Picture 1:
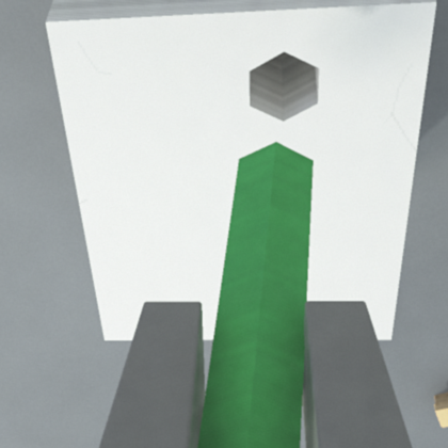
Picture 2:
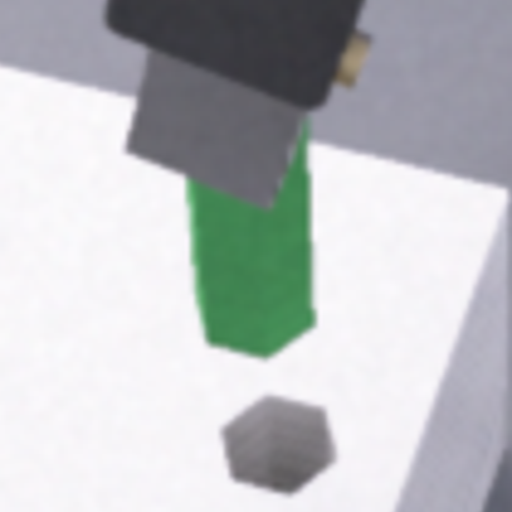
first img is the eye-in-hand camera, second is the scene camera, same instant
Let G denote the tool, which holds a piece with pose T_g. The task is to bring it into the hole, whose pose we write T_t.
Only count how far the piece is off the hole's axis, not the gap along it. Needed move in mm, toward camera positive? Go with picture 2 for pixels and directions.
2.1 mm

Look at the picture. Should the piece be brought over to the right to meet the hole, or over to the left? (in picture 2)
right

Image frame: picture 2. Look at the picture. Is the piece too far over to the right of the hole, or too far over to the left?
left

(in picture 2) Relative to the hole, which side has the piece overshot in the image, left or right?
Left

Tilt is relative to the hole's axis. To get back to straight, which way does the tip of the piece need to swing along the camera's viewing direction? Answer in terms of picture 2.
Away from the camera
